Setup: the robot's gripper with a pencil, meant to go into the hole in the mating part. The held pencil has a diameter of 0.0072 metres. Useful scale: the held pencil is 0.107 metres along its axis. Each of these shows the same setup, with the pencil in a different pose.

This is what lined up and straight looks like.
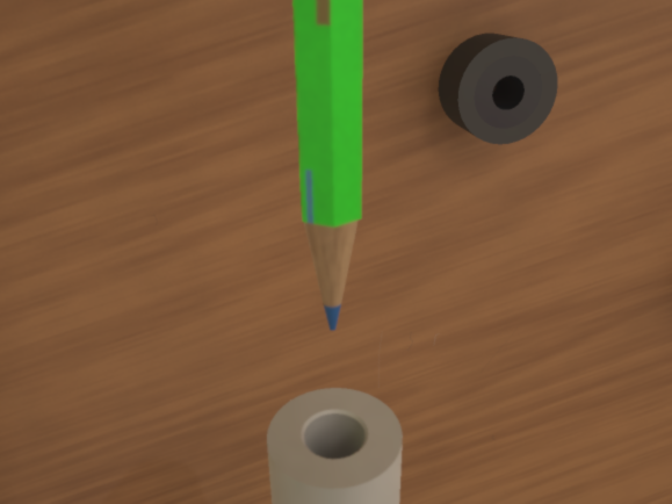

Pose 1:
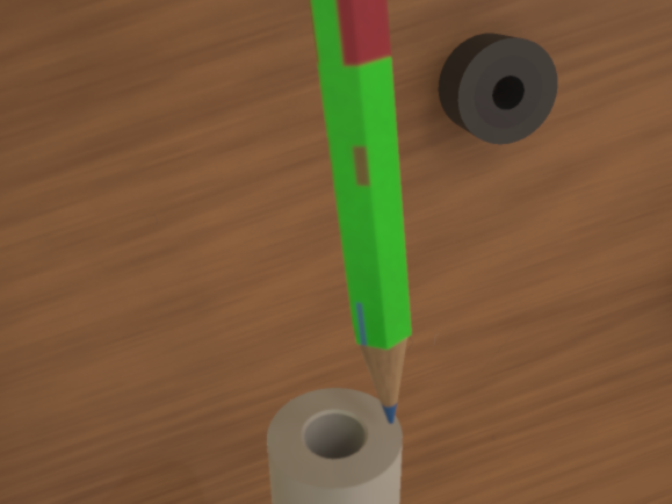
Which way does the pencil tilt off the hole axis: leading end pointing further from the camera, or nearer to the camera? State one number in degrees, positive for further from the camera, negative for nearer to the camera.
5
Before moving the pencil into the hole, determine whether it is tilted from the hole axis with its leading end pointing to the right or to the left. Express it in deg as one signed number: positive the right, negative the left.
6
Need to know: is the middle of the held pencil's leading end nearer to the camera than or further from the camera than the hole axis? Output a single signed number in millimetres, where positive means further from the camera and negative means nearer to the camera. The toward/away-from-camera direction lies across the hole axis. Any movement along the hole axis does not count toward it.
-0.8

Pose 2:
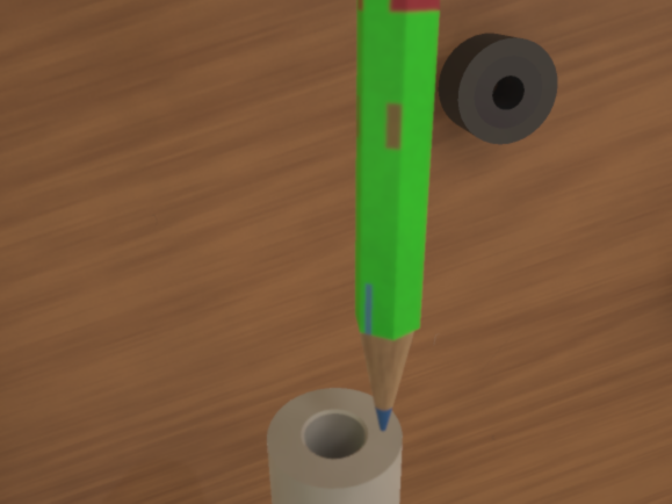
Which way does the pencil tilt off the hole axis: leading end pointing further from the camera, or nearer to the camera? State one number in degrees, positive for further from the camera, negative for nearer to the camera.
0
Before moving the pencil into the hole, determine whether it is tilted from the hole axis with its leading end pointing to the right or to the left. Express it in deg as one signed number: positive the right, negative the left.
0
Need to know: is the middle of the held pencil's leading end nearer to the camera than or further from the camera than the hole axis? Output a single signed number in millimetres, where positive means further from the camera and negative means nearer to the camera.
-5.9

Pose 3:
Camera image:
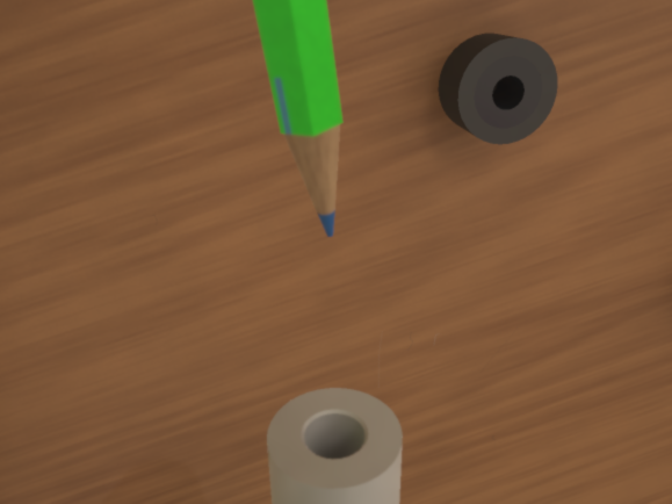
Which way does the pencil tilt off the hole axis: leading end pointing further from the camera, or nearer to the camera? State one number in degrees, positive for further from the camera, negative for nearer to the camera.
13
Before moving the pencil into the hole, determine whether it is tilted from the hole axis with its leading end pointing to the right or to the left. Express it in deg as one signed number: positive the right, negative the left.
7
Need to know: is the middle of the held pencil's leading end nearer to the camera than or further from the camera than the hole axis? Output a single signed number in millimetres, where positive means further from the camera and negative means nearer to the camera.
3.5

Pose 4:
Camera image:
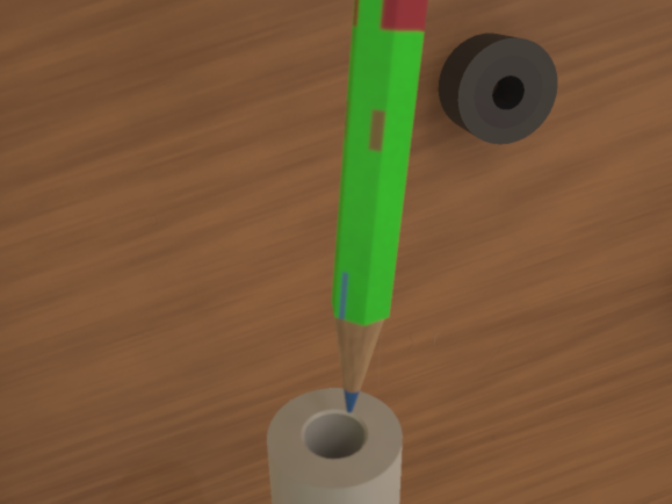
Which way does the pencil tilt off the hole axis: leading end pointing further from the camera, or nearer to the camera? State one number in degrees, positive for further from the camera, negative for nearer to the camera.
-1
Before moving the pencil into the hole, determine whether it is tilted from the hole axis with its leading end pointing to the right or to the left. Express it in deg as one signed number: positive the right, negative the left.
-5
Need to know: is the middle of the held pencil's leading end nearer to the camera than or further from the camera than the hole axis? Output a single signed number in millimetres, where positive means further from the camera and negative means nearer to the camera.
-1.2

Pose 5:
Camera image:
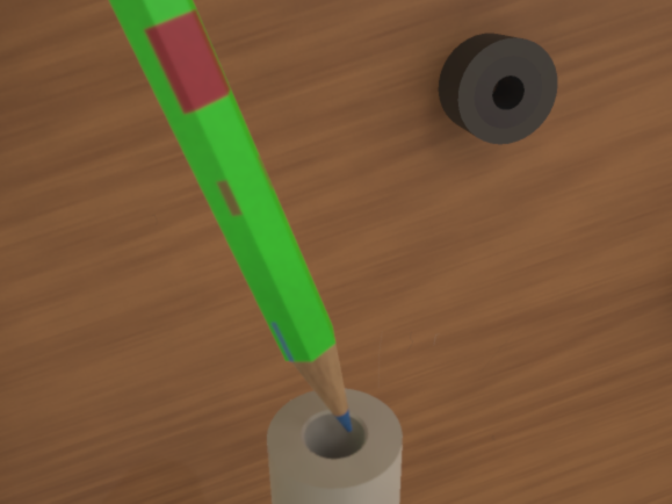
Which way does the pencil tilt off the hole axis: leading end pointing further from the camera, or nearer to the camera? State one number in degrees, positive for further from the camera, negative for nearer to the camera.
2
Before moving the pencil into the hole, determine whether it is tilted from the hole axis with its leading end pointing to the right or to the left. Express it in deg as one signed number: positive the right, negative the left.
19
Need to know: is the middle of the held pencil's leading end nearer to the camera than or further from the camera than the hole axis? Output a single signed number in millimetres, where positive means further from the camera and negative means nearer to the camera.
0.2

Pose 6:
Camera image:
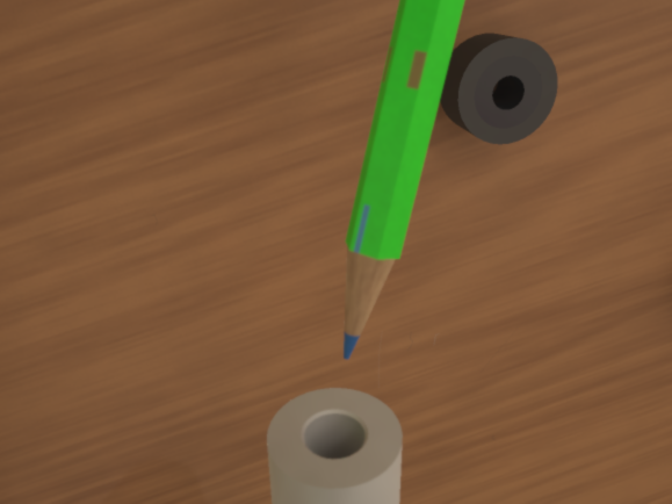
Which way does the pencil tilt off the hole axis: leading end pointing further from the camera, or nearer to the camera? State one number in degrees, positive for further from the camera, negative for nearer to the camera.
-10
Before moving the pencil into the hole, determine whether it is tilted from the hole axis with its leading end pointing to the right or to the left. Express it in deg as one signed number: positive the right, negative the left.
-13
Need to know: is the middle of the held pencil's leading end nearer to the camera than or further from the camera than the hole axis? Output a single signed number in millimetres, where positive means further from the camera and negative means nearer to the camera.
3.0

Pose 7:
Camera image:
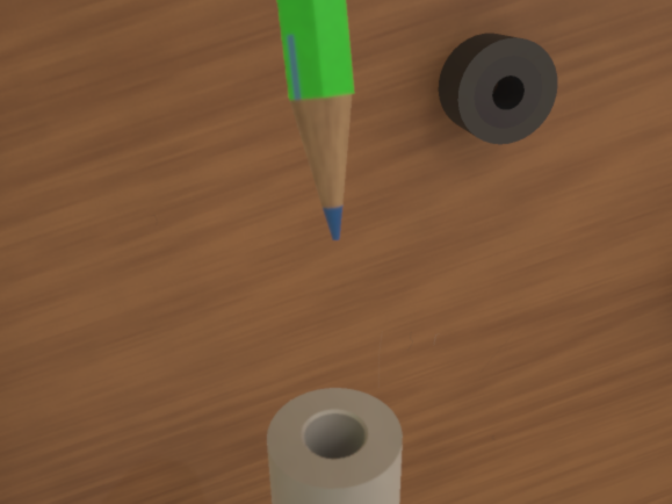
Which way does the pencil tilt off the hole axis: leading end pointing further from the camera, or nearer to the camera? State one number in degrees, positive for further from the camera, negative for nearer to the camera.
-9
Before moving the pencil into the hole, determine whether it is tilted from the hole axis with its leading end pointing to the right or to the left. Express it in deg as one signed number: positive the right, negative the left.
5
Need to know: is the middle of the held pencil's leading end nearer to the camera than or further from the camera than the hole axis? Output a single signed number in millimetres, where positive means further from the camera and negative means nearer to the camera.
-2.7
